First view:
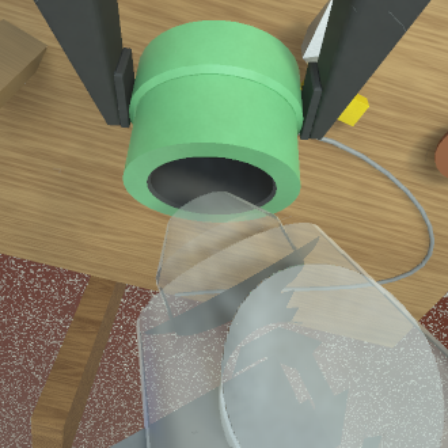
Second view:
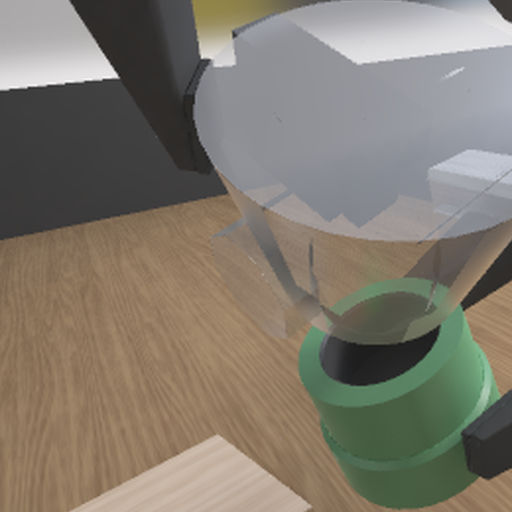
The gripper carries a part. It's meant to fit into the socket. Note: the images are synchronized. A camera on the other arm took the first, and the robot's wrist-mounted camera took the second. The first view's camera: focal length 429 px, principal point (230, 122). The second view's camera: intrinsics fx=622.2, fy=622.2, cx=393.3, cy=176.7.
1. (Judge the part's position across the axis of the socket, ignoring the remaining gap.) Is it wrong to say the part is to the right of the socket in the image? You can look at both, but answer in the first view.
Yes
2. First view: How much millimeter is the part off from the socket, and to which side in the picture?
1.7 mm to the left
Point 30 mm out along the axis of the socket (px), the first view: (201, 356)
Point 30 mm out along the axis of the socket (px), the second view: (326, 216)
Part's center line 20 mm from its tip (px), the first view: (249, 314)
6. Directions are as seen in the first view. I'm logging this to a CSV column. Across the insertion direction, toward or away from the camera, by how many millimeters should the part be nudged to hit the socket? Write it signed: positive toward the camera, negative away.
-1.9
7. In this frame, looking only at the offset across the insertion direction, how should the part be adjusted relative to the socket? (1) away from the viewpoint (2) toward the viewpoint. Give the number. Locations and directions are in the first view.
1
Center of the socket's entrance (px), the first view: (211, 189)
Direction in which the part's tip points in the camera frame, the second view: [-0.07, 0.70, 0.71]
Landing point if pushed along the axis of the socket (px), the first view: (203, 184)
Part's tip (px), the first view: (201, 213)
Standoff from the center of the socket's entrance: 6.2 mm
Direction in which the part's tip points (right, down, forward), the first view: [-0.44, -0.71, 0.54]
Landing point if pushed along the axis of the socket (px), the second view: (380, 326)
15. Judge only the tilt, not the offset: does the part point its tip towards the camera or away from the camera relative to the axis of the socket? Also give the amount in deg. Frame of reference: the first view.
Away, 5 degrees
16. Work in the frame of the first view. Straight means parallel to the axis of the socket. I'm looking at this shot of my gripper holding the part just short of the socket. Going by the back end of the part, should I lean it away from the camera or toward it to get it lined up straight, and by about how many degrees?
Away from the camera, 5°
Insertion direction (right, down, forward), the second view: [0.31, 0.84, 0.44]
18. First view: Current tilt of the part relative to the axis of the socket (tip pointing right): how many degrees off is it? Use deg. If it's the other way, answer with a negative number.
-28
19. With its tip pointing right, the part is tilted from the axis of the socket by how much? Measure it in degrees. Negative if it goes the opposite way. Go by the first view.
-28
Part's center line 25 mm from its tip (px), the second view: (377, 224)
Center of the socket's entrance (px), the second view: (379, 335)
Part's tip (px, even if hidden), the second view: (370, 304)
